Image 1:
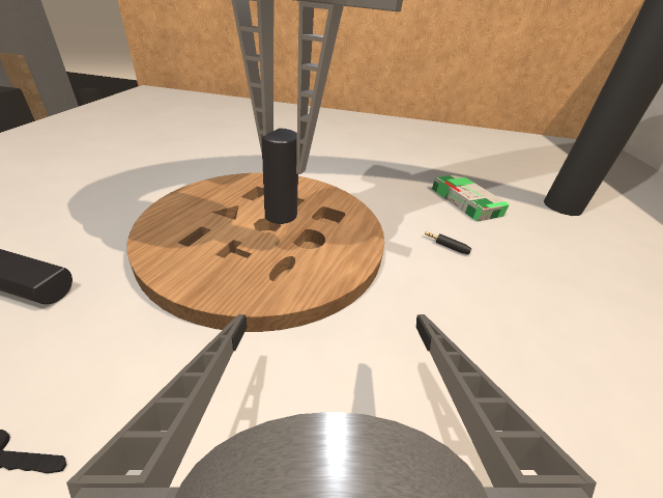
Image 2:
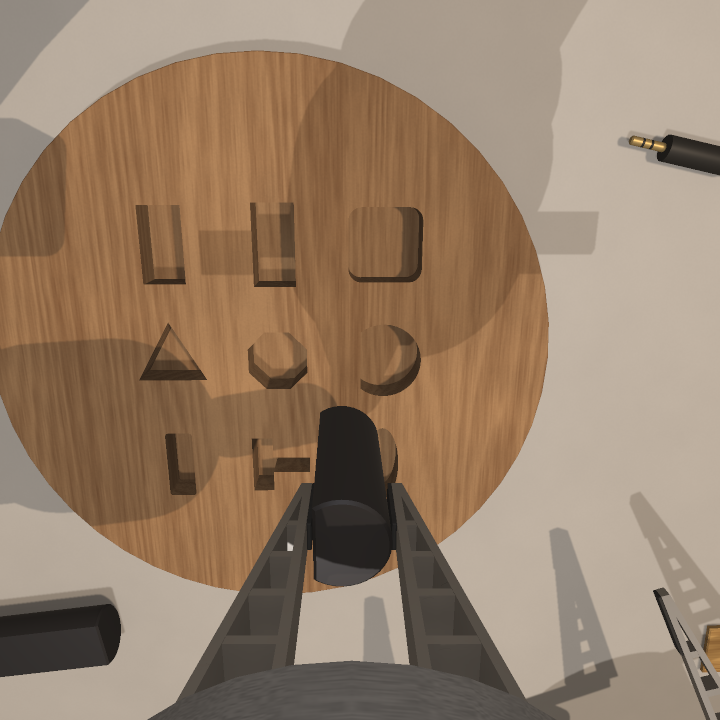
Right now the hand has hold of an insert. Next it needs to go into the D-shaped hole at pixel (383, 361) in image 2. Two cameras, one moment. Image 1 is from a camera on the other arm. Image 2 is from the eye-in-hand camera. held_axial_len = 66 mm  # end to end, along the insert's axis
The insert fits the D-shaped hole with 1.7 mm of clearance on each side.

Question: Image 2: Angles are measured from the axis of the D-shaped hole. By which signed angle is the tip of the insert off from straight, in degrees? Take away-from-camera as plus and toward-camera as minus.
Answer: -2°
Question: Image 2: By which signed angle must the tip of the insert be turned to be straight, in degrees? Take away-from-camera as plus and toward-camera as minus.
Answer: +2°
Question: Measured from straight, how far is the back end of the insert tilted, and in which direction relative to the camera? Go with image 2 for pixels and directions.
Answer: 2°, away from the camera
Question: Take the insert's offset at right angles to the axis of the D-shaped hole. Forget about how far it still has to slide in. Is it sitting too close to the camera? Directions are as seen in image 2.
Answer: No
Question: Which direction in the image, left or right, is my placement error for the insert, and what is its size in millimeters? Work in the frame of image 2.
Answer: Left, 18.4 mm
